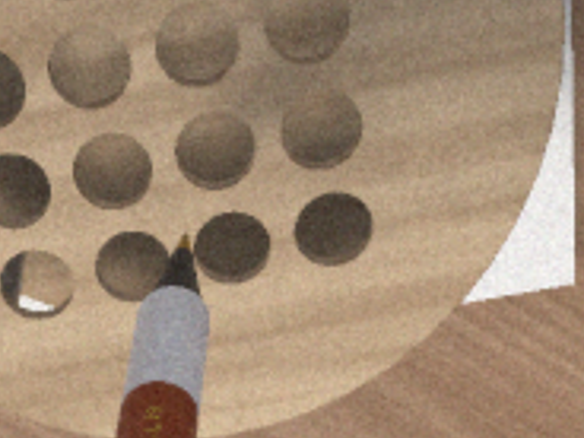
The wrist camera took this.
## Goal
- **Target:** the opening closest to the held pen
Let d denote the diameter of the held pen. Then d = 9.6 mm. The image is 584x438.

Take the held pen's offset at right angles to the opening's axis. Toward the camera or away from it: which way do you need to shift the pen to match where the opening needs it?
Toward
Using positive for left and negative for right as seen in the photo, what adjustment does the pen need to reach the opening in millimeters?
-4.2 mm
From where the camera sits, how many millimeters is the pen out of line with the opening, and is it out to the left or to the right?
4.2 mm, to the left
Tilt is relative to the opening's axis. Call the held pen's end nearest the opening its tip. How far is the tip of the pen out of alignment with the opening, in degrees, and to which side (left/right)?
4 degrees, right
